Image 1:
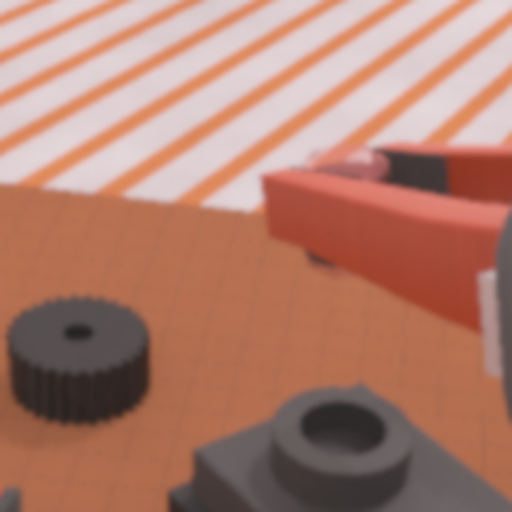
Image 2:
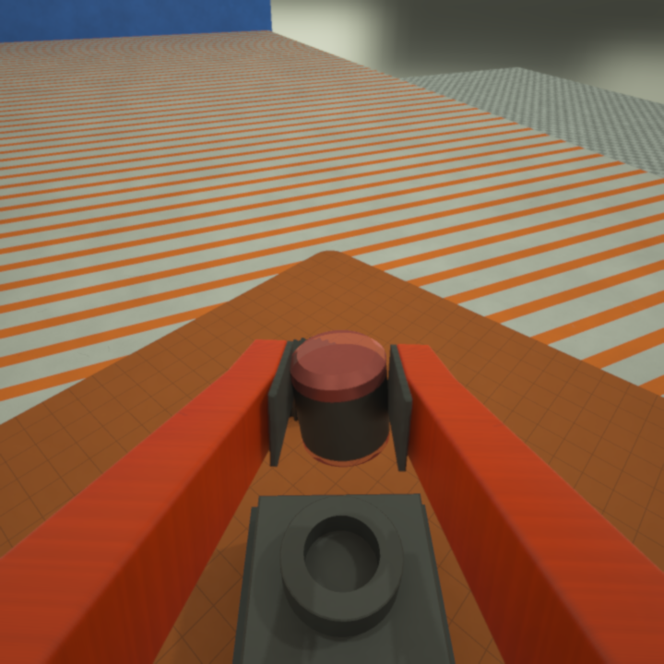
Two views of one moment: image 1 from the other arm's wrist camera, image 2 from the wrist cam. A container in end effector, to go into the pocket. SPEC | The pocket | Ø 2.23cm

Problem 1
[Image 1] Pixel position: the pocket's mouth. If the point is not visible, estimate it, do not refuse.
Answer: (343, 427)
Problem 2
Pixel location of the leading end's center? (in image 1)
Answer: (350, 260)
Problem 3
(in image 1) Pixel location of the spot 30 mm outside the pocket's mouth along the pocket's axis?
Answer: (355, 328)
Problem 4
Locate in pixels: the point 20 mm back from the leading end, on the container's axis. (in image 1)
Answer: (343, 180)
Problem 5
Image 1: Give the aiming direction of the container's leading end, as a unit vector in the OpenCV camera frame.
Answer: [0.09, 0.79, 0.61]
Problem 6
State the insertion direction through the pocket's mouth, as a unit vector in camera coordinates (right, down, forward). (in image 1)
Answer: [-0.08, 0.76, 0.64]
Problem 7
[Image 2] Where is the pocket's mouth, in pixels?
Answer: (341, 551)
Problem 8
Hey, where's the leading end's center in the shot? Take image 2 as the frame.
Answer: (346, 439)
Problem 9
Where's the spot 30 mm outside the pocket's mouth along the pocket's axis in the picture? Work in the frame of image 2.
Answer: (344, 494)
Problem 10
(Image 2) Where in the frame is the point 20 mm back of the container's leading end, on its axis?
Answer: (338, 370)
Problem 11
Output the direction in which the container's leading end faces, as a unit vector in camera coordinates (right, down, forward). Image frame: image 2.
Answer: [0.10, 0.85, 0.52]
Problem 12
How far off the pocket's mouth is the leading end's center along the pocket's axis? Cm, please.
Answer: 4.62 cm
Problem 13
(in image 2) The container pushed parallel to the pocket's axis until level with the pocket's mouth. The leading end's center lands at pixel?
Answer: (341, 536)
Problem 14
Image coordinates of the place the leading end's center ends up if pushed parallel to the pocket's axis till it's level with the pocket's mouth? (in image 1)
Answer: (332, 418)
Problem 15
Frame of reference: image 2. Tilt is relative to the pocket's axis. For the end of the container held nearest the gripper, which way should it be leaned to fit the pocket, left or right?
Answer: right
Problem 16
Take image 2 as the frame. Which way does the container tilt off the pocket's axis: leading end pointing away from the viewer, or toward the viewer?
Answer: Toward
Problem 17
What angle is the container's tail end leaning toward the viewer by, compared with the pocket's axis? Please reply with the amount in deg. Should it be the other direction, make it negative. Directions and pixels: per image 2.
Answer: -7
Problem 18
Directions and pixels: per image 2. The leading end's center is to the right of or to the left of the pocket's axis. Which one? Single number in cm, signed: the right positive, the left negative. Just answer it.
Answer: -0.03
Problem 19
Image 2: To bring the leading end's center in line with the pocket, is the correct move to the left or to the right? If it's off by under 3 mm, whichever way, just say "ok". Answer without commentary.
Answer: ok
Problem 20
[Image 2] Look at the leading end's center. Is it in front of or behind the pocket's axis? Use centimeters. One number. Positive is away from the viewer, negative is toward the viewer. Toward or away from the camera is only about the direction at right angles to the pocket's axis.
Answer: 0.45
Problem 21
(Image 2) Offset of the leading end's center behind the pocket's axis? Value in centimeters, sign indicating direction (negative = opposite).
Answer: 0.45
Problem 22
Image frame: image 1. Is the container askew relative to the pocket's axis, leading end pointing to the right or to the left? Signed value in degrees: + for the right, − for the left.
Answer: 10
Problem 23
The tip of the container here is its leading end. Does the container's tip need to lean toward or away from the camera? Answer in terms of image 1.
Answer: It needs to lean away from the camera.
